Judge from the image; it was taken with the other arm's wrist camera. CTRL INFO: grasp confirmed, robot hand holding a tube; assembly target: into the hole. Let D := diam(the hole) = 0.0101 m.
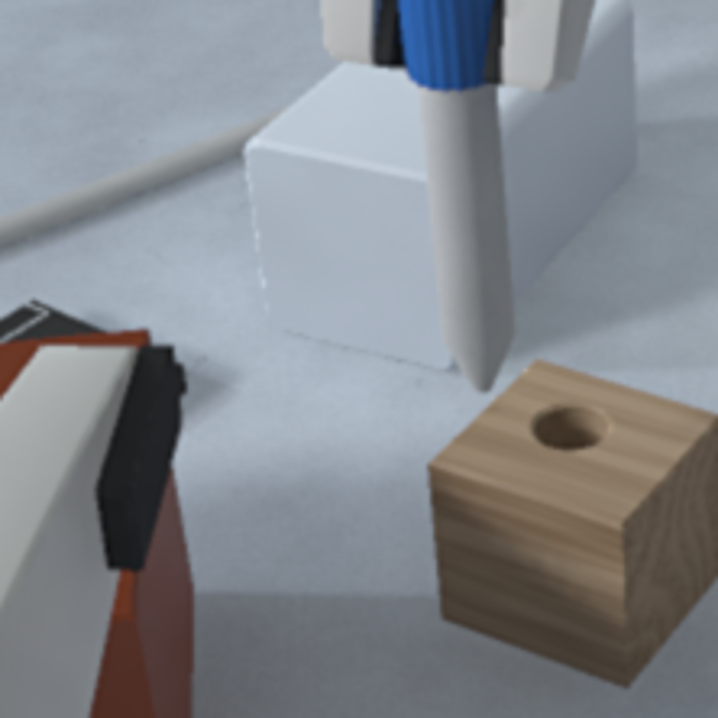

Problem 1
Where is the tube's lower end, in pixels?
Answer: [483, 388]
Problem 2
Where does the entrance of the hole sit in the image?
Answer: [570, 425]
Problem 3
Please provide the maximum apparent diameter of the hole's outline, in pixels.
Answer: 75 px
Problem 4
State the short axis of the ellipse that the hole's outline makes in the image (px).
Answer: 44 px
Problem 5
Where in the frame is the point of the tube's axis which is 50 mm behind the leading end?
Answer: [452, 24]
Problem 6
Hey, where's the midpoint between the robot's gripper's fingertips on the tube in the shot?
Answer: [446, 76]
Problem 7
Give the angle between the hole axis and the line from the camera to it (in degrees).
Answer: 54°
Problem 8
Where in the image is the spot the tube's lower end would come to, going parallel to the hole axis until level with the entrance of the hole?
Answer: [490, 485]
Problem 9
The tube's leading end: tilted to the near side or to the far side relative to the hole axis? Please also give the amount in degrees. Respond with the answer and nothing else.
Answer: 0°
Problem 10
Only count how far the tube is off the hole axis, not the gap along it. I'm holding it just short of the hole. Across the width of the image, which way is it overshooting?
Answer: To the left.
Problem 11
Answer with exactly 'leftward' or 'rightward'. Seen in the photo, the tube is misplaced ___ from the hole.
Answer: leftward
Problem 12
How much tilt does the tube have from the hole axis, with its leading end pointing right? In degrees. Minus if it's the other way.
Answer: 1
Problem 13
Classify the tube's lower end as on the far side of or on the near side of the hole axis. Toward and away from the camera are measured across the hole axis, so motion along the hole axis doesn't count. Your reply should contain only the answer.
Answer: Near side
